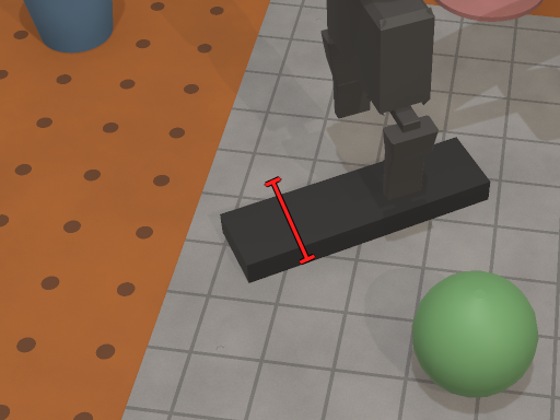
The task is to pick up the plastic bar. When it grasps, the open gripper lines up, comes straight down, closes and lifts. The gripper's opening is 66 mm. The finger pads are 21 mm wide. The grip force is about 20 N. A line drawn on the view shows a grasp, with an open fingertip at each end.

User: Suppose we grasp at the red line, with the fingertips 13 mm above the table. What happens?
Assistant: It's held firmly, and lifts cleanly.
